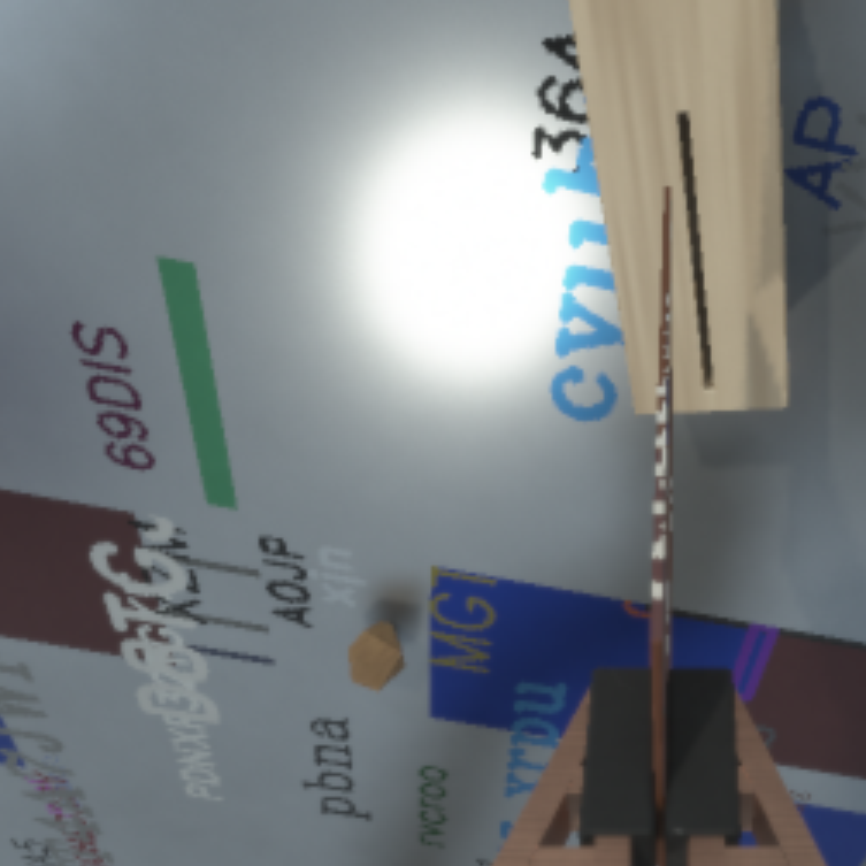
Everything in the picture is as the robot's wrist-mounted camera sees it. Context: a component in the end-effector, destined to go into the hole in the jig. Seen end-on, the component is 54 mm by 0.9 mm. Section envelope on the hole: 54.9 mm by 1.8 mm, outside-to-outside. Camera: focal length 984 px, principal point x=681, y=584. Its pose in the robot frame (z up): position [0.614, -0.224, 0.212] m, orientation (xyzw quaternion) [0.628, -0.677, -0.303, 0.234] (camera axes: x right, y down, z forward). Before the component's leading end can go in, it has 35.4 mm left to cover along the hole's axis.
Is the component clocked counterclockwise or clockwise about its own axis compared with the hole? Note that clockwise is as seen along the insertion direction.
clockwise
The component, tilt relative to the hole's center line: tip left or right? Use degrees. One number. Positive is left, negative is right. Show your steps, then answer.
Tip at x=669, y=354
50 mm back along its center line: x=665, y=570
If it were straight, that would be at x=639, y=571
The difference has a component of 25.3 px right
At about 8.05 px/mm, that's 25.3 / 8.05 = 3.1 mm
Its tail end leans asin(3.1 / 50) = 4° that way, so its tip points left
So: 4
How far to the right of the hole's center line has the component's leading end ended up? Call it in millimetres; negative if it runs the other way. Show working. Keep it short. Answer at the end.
Tip at x=669, y=354, hole at x=697, y=266
Gap along the axis ≈ 35.4 mm
Pushed straight in, it lands at x=682, y=251
Its miss has a component of 16.4 px left
Scale that way ≈ 5.36 px/mm
Offset = 16.4 / 5.36 = 3.1 mm
So: -3.1
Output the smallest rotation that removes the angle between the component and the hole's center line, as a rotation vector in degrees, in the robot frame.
[-4, 0, 0]
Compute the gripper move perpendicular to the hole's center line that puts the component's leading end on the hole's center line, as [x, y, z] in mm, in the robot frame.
[-3.1, -2.5, 0.0]
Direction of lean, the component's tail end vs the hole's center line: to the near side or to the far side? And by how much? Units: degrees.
near side, 1 degree
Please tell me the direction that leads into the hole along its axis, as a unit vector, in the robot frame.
[0.00, 0.00, -1.00]
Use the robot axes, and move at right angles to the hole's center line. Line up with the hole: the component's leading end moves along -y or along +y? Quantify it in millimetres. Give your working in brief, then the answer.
Move right ≈ 3.1 mm, along [-0.21, -0.98, 0.00]
Move to the far side ≈ 2.5 mm, along [-0.98, 0.21, 0.00]
y: 3.1 × -0.98 + 2.5 × 0.21 = -2.5 mm
So: -y, 2.5 mm
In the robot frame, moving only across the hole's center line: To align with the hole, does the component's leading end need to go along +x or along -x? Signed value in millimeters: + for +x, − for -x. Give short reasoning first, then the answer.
Move right ≈ 3.1 mm, along [-0.21, -0.98, 0.00]
Move to the far side ≈ 2.5 mm, along [-0.98, 0.21, 0.00]
x: 3.1 × -0.21 + 2.5 × -0.98 = -3.1 mm
So: -3.1
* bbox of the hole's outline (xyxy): [677, 116, 713, 387]
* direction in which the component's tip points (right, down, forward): [0.00, -0.70, 0.71]
